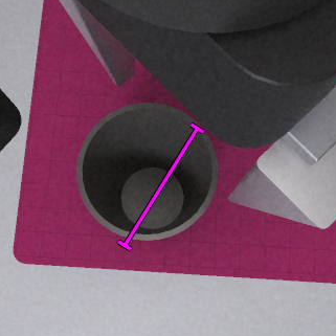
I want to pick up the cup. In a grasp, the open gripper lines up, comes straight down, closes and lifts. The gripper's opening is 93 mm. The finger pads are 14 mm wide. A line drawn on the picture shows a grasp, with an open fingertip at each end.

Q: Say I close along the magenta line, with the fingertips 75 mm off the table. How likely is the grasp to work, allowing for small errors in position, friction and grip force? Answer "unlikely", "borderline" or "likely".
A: likely
